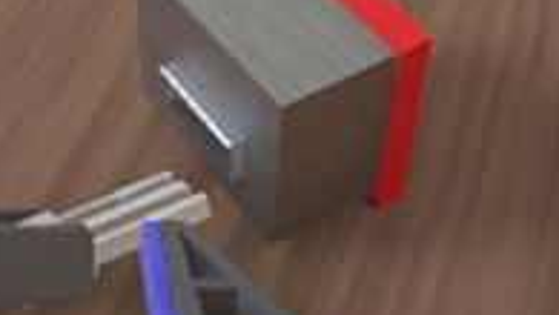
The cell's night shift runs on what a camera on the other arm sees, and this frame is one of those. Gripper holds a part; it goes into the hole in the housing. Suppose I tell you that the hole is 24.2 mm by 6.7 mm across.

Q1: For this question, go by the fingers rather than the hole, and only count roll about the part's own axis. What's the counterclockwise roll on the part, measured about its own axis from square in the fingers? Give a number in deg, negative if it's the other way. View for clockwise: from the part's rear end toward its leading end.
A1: -13
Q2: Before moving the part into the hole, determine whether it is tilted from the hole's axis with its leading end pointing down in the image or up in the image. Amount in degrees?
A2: 2° down
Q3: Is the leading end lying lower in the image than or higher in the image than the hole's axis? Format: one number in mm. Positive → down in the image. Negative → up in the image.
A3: 14
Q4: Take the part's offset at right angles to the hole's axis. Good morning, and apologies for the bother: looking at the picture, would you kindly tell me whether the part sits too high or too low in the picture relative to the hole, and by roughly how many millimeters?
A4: Too low, by 14 mm
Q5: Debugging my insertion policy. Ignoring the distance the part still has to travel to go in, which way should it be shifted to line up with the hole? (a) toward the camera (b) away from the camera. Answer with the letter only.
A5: b
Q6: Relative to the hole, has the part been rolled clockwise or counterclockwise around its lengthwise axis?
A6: Counterclockwise
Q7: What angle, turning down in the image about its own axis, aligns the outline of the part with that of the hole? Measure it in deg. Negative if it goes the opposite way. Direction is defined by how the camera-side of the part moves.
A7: 29
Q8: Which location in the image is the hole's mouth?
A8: (193,124)
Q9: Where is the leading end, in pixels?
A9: (188,193)
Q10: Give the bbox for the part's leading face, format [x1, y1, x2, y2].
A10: [167, 170, 211, 217]
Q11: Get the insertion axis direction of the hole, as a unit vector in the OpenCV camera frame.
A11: [0.88, -0.39, 0.27]
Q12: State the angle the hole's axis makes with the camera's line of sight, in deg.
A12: 69
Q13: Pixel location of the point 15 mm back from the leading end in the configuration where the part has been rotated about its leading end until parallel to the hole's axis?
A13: (129,221)
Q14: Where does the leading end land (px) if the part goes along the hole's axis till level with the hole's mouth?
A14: (235,171)
